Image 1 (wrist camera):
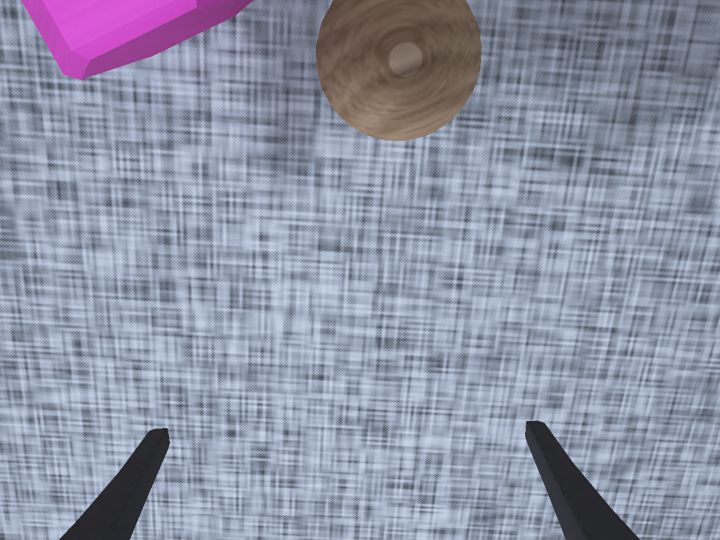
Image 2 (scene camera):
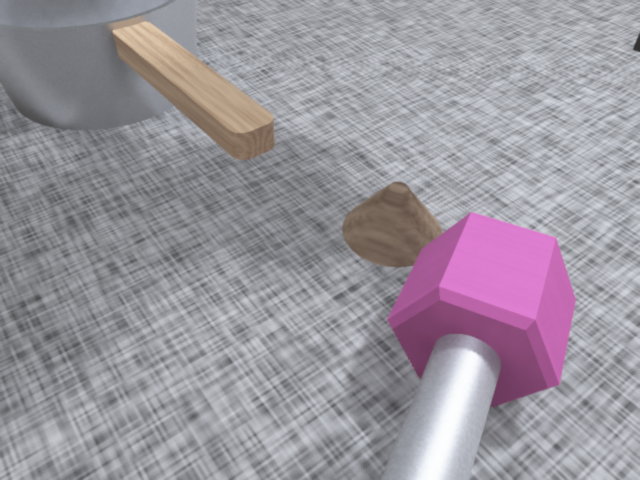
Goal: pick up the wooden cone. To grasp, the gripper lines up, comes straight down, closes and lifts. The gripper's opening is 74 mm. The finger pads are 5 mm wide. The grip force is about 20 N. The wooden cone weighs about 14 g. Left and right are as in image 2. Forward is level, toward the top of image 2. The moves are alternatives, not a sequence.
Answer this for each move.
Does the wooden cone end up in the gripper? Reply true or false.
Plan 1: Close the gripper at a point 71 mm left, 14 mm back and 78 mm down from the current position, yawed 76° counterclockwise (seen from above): false
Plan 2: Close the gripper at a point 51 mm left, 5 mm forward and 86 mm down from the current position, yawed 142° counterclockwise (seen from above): false
